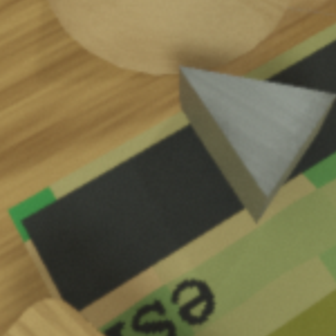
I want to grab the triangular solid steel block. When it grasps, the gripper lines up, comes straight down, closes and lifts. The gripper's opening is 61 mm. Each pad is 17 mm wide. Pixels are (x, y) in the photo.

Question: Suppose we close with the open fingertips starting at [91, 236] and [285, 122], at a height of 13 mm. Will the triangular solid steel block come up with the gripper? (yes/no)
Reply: no
